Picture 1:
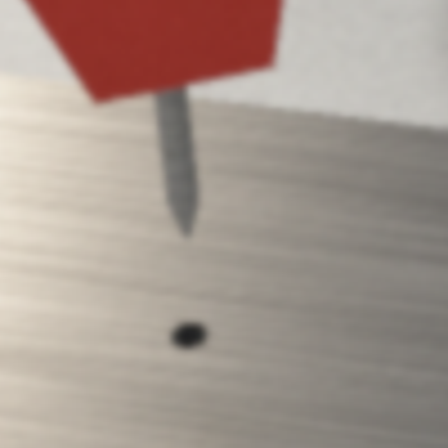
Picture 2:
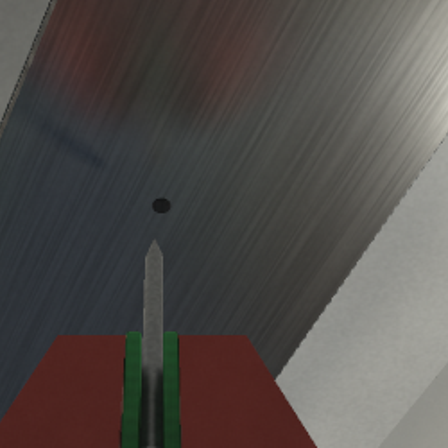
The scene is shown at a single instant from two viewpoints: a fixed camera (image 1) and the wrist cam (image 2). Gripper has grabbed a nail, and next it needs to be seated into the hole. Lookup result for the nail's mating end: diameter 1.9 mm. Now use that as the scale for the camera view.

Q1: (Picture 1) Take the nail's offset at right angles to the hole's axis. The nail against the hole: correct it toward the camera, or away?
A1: toward the camera
